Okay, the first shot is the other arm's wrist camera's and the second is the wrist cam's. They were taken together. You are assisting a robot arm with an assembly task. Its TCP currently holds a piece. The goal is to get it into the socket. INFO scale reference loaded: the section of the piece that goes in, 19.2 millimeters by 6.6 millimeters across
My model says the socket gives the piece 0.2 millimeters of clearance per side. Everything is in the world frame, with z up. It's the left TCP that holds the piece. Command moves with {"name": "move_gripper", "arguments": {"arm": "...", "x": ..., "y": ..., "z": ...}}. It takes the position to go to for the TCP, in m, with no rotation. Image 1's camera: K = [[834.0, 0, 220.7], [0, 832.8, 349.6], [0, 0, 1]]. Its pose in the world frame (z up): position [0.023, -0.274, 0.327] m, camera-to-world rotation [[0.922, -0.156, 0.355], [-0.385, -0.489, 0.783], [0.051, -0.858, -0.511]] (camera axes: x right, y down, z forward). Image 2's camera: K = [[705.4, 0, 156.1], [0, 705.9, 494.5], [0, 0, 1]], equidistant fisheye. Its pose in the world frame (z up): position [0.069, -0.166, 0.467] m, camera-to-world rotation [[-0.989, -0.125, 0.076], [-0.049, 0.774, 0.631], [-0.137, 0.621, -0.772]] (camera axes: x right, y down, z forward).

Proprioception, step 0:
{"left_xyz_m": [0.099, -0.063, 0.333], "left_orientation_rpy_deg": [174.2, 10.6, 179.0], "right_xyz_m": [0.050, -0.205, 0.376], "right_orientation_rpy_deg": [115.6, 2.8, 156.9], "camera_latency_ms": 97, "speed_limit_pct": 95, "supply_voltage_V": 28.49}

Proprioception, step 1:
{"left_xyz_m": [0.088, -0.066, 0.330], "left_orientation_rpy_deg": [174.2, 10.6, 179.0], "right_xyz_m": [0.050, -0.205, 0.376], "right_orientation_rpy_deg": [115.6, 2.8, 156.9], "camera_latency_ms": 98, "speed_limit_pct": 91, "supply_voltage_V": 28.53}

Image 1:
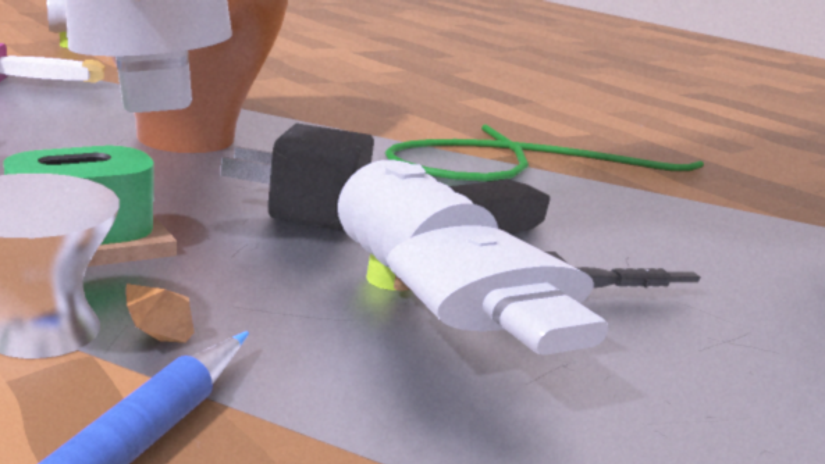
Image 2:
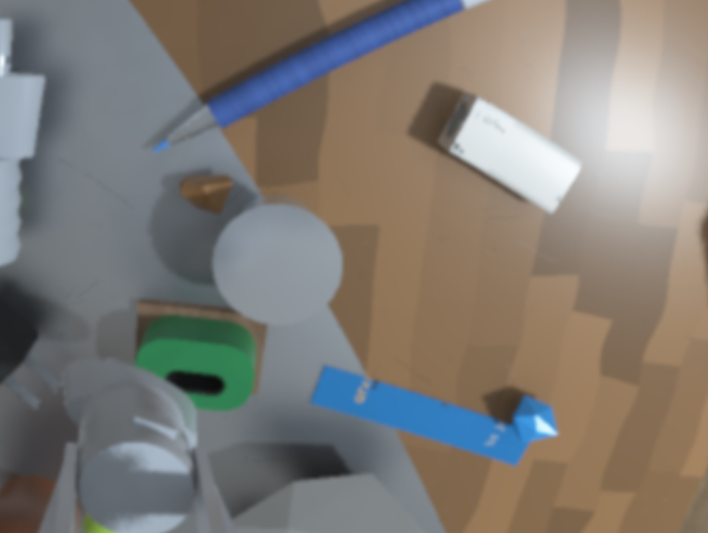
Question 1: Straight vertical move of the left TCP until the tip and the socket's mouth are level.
{"name": "move_gripper", "arguments": {"arm": "left", "x": 0.088, "y": -0.066, "z": 0.313}}

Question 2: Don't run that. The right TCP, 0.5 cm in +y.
{"name": "move_gripper", "arguments": {"arm": "right", "x": 0.050, "y": -0.200, "z": 0.376}}

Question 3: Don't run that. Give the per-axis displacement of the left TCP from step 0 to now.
[-0.011, -0.003, -0.003]

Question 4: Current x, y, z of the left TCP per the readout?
[0.088, -0.066, 0.330]
